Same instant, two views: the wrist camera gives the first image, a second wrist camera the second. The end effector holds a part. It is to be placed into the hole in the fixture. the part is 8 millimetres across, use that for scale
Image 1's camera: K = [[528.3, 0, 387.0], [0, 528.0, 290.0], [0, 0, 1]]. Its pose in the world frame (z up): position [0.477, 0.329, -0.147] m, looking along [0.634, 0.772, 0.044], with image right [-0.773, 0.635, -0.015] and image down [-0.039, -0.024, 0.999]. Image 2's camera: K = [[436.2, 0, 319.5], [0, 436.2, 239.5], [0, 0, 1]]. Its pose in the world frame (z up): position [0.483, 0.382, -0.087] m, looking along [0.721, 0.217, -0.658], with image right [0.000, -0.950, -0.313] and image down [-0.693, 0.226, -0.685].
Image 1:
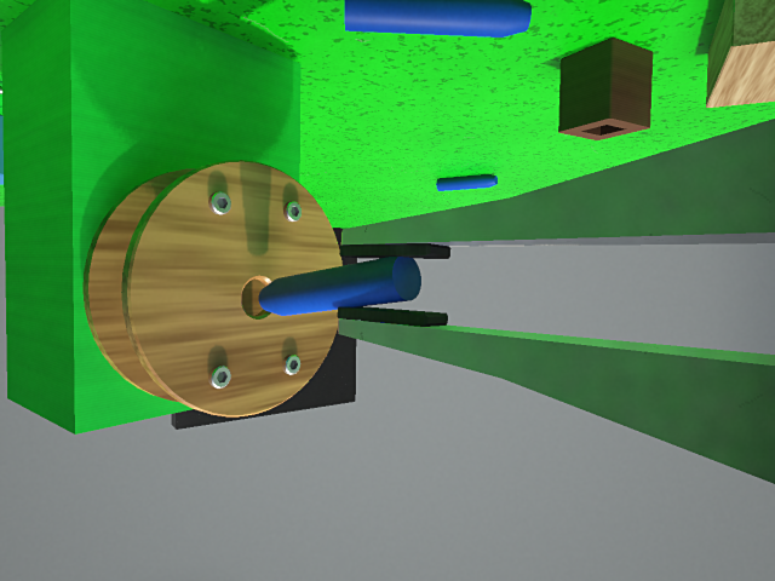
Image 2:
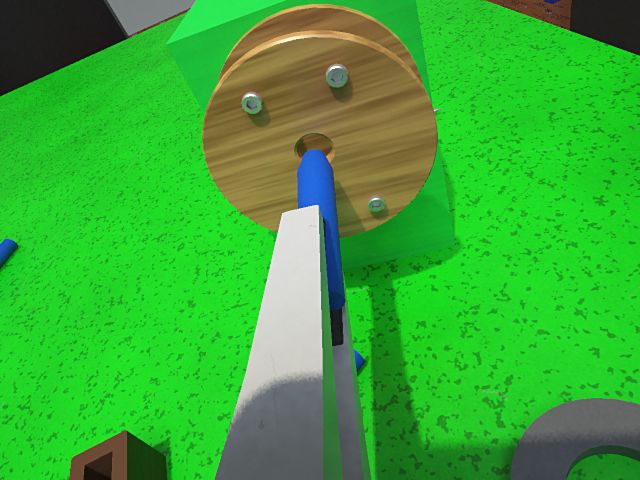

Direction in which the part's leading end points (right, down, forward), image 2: [-0.05, -0.79, 0.62]
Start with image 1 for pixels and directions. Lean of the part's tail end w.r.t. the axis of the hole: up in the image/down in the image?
Up
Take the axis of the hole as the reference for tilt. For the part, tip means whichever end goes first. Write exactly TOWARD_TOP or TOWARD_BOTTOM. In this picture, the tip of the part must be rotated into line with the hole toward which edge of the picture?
TOWARD_TOP
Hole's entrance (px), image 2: [314, 151]
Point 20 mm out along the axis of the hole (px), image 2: [313, 205]
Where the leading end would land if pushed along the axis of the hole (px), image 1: [259, 298]
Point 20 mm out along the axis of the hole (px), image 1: [323, 302]
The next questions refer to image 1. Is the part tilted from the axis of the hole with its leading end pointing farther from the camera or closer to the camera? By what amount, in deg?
Farther, 0.9 deg
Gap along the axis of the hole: 3.2 mm
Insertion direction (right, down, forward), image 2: [0.00, -0.69, 0.72]
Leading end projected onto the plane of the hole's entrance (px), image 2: [314, 150]
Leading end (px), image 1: [268, 299]
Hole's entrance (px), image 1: [259, 297]
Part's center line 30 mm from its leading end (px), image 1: [373, 282]
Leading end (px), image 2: [314, 158]
